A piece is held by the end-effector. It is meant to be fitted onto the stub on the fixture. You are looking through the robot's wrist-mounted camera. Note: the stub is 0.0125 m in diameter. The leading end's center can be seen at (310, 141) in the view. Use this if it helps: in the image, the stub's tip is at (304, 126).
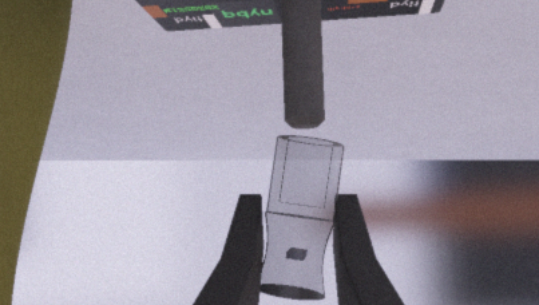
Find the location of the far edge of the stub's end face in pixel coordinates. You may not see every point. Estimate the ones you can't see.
(305, 129)
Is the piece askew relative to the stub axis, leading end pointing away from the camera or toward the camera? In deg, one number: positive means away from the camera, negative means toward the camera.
-2
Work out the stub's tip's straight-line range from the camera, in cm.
15.7 cm
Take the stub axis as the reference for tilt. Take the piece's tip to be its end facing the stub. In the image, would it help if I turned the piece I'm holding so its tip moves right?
No
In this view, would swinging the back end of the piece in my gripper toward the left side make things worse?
Yes
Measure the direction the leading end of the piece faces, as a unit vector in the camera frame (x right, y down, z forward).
[0.14, -0.99, 0.04]
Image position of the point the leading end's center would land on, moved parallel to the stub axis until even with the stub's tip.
(310, 122)
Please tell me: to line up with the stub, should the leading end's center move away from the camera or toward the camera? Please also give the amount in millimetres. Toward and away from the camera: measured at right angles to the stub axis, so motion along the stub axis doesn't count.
Hard to tell from this view: somewhere between 1.0 mm away and 12.0 mm away. A closer look or another angle would help.
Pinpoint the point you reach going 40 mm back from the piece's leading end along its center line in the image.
(291, 277)
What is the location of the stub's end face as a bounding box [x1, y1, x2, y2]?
[291, 124, 318, 129]
